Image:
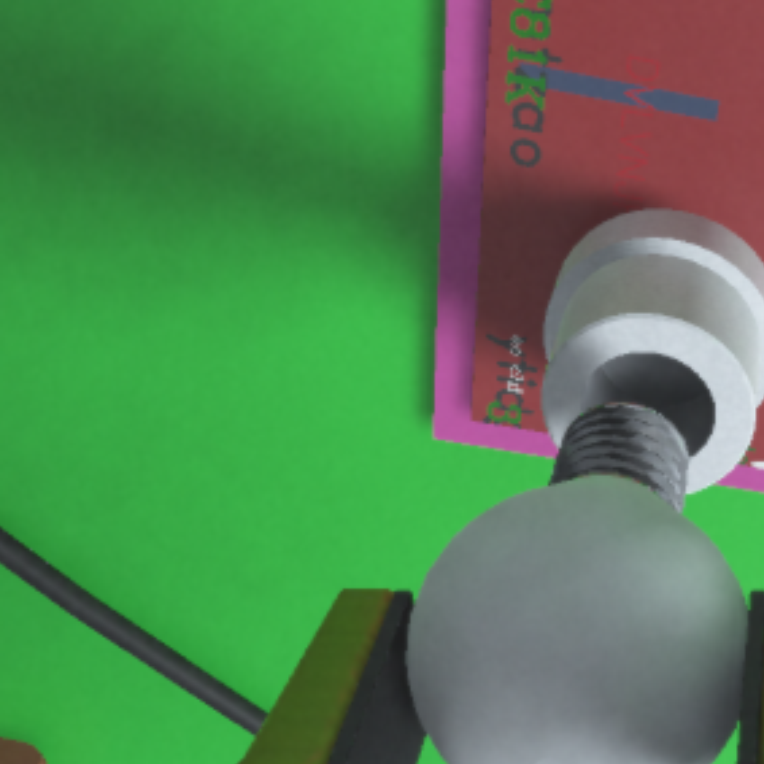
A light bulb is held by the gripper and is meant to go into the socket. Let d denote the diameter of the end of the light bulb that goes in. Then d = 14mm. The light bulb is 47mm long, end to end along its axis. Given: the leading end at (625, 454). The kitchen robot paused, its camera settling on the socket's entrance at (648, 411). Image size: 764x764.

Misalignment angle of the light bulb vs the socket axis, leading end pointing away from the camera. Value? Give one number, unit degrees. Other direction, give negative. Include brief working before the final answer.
Leading end at (625, 454)
30 mm back along its center line: (586, 638)
If it were straight, that would be at (586, 633)
The difference has a component of 5.2 px away from the camera
At about 8.35 px/mm, that's 5.2 / 8.35 = 0.6 mm
Its rear end leans asin(0.6 / 30) = 1° that way, so its leading end points towards the camera
Final answer: -1
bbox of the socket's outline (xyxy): [580, 351, 715, 468]
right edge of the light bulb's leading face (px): (686, 467)
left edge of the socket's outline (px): (581, 396)
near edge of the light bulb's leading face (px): (635, 402)
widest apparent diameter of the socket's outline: 136 px
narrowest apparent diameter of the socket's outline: 114 px
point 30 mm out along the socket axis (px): (616, 572)
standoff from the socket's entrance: 10.6 mm
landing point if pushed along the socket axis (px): (636, 403)
